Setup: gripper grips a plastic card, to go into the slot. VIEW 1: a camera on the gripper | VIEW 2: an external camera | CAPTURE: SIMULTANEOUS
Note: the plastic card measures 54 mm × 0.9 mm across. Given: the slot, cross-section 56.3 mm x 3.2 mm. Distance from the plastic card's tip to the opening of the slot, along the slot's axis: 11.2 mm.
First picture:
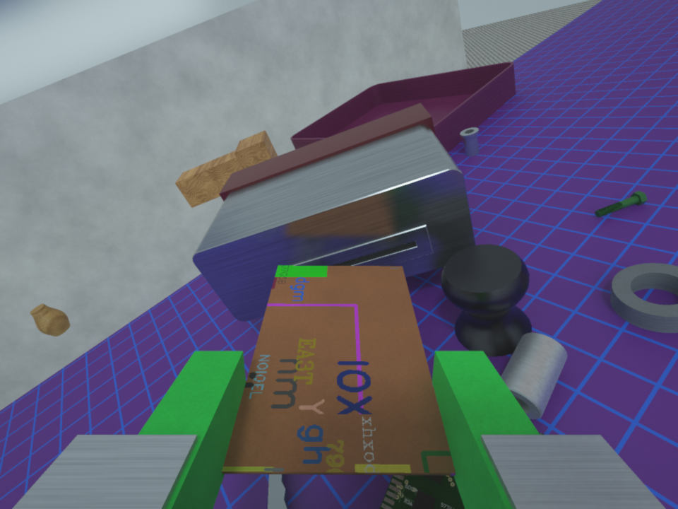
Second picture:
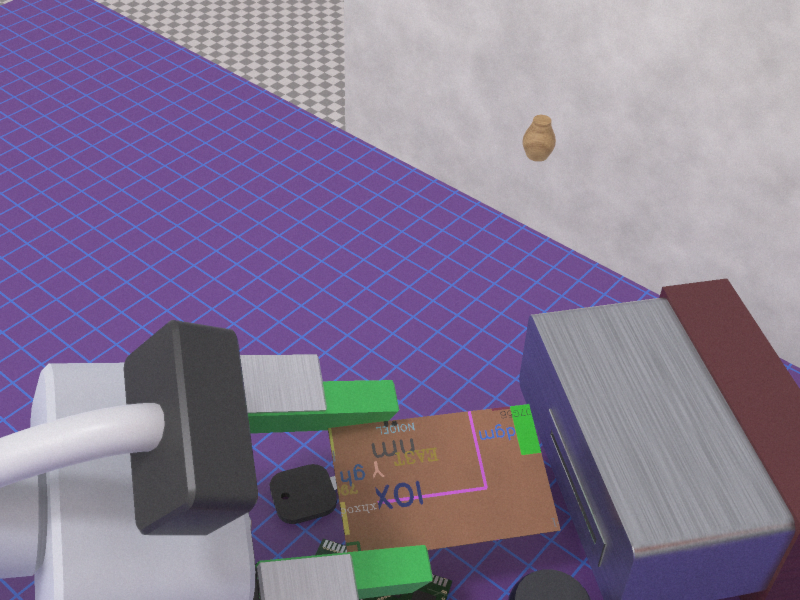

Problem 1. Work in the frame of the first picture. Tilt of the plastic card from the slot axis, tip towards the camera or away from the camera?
Away
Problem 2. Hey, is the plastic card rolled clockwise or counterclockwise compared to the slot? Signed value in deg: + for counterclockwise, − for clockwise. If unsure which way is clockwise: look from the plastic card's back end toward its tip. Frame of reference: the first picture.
-20
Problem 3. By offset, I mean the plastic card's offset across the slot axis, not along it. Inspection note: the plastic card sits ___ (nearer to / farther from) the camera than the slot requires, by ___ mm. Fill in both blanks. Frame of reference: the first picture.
Nearer to, 6 mm
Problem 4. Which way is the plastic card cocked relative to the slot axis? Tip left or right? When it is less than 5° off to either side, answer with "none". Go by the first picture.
none
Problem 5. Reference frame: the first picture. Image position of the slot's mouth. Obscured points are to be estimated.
x=357, y=261
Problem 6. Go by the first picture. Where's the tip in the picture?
x=340, y=266
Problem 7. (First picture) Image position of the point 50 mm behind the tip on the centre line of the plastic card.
x=339, y=354
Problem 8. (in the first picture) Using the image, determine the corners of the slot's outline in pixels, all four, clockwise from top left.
x=300, y=274, x=415, y=241, x=416, y=246, x=303, y=279
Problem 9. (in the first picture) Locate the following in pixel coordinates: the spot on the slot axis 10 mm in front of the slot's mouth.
x=358, y=274
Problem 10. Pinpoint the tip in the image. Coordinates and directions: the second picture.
x=544, y=465
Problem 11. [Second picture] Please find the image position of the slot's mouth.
x=572, y=484
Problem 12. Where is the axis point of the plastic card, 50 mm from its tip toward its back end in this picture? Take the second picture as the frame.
x=426, y=481
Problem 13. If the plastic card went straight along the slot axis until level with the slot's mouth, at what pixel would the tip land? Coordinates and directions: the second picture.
x=570, y=461
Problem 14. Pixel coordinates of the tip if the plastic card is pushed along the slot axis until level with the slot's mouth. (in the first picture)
x=340, y=251
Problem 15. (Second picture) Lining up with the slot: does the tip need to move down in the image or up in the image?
Down
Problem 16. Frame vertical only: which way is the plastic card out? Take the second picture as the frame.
Toward the top
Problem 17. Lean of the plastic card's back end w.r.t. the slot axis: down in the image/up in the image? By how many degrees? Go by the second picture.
Up, 1°
